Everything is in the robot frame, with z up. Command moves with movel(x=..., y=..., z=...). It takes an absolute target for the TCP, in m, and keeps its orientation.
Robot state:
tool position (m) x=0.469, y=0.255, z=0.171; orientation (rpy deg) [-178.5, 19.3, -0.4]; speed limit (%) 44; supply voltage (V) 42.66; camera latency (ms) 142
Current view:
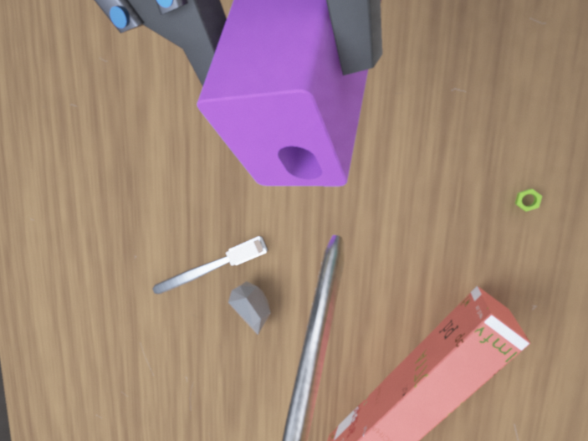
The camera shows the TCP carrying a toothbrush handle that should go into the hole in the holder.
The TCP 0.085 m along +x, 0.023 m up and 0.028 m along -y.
movel(x=0.554, y=0.227, z=0.194)
